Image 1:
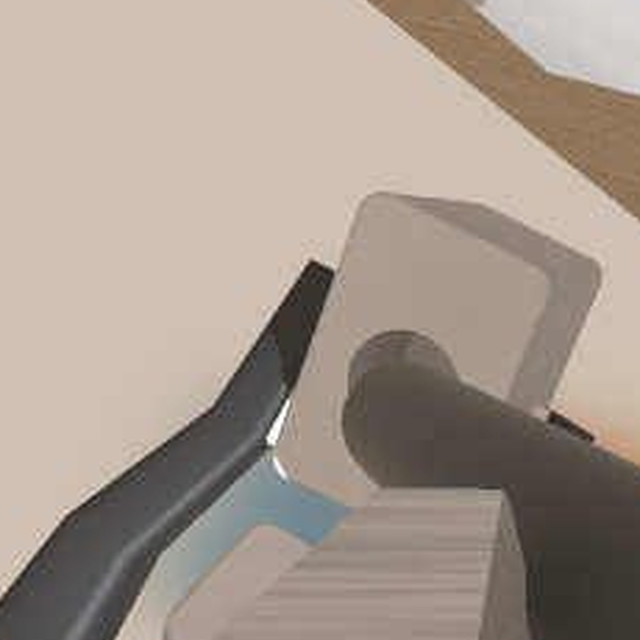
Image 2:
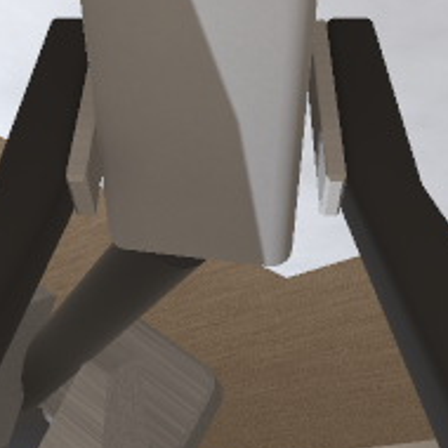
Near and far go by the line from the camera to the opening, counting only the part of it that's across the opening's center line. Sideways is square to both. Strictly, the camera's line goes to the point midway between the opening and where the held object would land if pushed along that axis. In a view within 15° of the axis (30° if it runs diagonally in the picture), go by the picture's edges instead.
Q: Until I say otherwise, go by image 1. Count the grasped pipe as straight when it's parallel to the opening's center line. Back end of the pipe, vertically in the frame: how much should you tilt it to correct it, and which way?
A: 11°, up
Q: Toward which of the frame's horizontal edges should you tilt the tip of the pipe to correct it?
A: Toward the bottom edge
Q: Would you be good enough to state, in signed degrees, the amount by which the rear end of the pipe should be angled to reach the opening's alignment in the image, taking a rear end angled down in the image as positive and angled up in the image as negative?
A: -11°
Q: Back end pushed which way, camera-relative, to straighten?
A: Away from the camera.
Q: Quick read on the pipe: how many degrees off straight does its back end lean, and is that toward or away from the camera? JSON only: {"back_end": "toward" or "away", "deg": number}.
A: {"back_end": "toward", "deg": 25}
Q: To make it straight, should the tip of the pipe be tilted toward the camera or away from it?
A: The tip should be tilted 25° toward the camera.
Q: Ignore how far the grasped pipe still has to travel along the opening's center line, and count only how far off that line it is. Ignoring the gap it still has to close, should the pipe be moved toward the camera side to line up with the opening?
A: No
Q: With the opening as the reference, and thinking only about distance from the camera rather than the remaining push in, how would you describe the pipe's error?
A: Closer to the camera than the target
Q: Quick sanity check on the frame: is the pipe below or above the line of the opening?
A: Below
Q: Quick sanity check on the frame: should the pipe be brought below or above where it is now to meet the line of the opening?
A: Above
